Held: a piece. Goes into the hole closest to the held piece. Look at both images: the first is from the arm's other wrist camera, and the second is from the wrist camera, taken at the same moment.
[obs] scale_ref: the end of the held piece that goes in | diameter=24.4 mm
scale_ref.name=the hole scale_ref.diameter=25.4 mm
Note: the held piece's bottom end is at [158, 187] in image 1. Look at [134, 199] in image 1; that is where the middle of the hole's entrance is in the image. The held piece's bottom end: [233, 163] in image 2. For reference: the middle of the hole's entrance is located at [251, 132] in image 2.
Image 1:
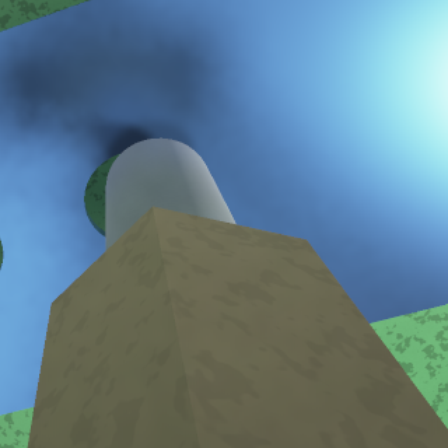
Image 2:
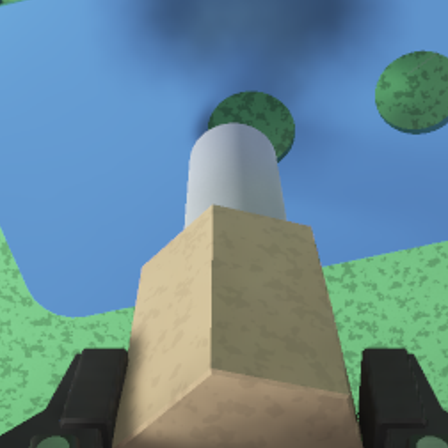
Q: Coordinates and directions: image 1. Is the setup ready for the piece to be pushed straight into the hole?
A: Not yet. Tilt the piece's rear end 3° right, pivoting on its tip. Shift the piece 6.3 mm left and 4.5 mm away from the camera. Then push it straight in.
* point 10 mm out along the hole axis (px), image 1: [138, 215]
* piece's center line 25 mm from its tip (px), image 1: [168, 233]
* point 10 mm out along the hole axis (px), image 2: [251, 146]
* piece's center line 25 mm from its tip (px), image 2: [235, 207]
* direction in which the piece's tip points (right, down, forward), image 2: [-0.05, -0.37, 0.93]
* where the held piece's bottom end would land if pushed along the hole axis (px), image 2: [234, 150]
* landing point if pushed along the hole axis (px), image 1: [153, 176]
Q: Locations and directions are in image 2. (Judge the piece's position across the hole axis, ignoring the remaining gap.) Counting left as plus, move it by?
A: -4.8 mm
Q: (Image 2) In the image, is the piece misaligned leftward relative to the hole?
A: Yes
